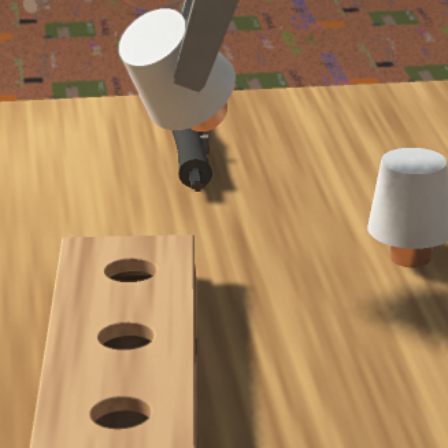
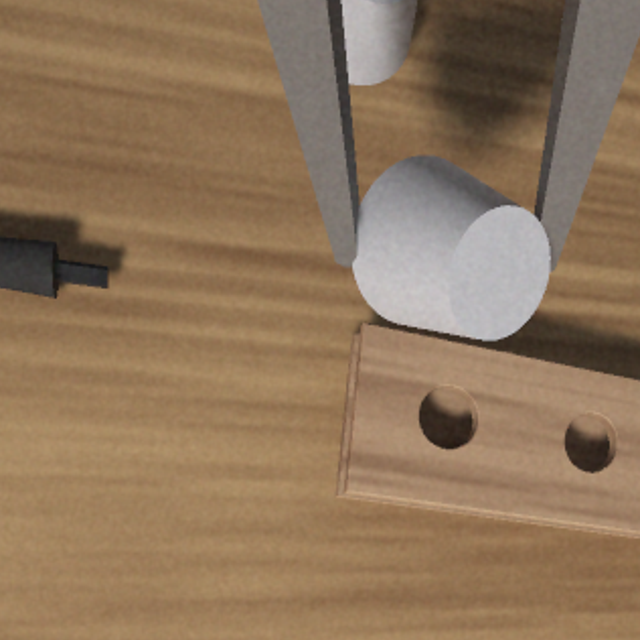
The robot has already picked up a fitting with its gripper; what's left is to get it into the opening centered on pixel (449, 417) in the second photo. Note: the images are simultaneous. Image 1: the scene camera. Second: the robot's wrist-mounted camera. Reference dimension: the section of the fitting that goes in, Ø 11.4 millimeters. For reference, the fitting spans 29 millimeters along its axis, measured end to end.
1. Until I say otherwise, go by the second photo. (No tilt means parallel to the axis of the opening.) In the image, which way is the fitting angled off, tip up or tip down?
Tip up

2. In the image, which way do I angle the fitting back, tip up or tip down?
Tip down

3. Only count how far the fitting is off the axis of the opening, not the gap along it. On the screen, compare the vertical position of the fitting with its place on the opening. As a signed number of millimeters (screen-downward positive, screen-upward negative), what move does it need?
+22.9 mm

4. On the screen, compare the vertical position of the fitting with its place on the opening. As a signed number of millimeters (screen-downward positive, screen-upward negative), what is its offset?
-22.9 mm

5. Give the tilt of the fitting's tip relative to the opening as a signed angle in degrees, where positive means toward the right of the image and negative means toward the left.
-18.9°

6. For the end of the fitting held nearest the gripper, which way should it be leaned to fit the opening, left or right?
left

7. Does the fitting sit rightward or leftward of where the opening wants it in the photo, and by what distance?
Leftward, 20.4 mm

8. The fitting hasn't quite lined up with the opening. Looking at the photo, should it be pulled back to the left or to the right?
It should be pulled back to the right.
